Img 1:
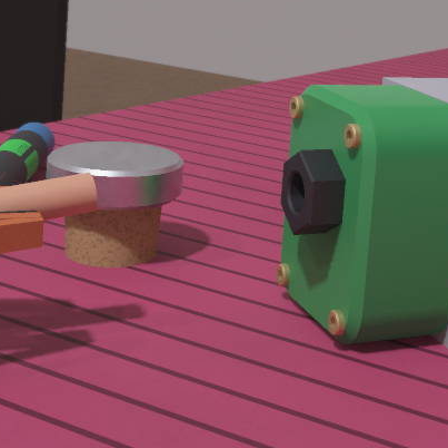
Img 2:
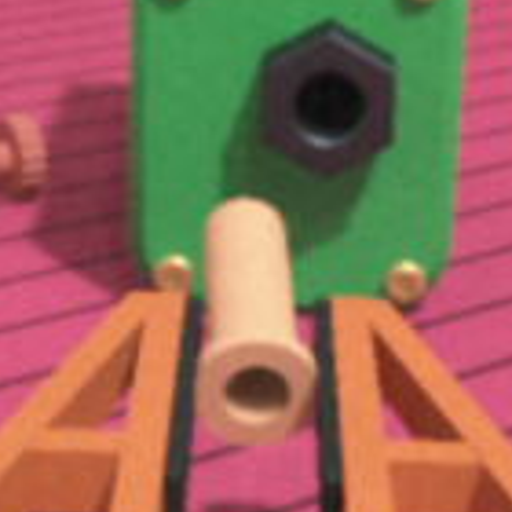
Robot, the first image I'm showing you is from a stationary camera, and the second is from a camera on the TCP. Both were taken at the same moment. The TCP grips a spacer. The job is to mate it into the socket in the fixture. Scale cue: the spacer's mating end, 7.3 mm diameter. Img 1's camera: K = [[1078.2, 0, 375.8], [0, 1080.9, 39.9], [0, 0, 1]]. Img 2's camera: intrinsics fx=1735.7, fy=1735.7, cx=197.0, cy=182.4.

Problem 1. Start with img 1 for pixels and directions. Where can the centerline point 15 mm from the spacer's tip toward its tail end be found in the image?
(9, 206)
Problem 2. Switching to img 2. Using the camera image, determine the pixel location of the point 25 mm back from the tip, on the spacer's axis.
(256, 391)
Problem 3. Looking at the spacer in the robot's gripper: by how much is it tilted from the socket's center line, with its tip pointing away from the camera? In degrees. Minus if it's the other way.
-8
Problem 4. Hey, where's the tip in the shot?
(243, 235)
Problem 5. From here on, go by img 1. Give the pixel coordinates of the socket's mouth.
(295, 192)
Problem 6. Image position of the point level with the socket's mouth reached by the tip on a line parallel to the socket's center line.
(278, 184)
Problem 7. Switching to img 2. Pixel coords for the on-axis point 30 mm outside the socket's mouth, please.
(337, 201)
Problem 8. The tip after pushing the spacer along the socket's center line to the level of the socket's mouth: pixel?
(250, 111)
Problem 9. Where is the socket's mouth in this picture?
(328, 108)
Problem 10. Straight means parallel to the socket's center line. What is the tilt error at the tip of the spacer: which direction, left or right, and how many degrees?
Left, 3°
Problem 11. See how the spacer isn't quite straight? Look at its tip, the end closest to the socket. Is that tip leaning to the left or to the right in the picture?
Left
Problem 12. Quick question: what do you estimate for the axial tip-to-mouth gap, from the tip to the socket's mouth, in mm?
38 mm
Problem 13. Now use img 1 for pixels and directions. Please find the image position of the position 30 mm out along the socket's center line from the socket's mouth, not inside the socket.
(145, 199)
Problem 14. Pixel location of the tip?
(91, 191)
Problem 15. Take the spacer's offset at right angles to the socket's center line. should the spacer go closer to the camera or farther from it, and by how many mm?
closer to the camera, 9 mm
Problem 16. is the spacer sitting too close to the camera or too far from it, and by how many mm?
too far from the camera, 9 mm
